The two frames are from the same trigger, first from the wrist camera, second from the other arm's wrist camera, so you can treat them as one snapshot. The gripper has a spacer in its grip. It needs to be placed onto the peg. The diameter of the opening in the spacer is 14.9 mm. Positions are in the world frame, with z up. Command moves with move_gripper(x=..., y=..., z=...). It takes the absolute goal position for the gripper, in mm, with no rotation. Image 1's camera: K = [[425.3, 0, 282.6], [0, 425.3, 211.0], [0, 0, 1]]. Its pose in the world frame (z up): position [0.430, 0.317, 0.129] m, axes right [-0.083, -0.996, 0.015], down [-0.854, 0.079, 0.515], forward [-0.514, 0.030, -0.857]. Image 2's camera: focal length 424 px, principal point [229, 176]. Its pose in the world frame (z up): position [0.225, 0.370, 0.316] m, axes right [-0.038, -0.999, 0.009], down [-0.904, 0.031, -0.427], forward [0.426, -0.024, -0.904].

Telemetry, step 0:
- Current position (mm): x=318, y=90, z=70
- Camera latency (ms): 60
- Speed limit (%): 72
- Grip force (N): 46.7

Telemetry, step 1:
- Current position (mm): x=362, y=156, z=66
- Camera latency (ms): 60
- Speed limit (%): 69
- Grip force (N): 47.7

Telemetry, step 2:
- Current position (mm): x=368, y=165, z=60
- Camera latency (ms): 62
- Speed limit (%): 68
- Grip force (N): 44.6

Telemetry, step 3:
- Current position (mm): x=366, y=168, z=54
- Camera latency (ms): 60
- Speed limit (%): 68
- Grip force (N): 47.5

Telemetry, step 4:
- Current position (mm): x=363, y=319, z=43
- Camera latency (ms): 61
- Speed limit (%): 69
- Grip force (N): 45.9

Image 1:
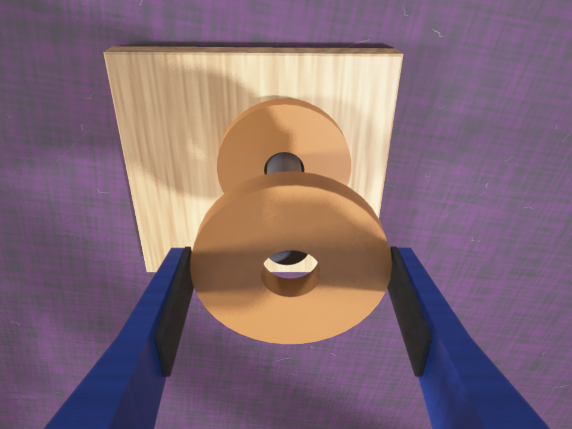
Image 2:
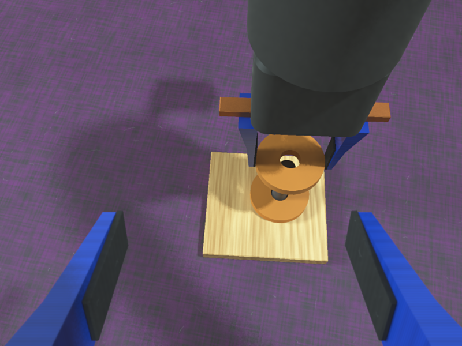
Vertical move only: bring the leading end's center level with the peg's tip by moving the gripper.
move_gripper(x=363, y=319, z=38)

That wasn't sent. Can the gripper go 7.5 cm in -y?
move_gripper(x=363, y=244, z=43)

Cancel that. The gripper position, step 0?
x=318, y=90, z=70
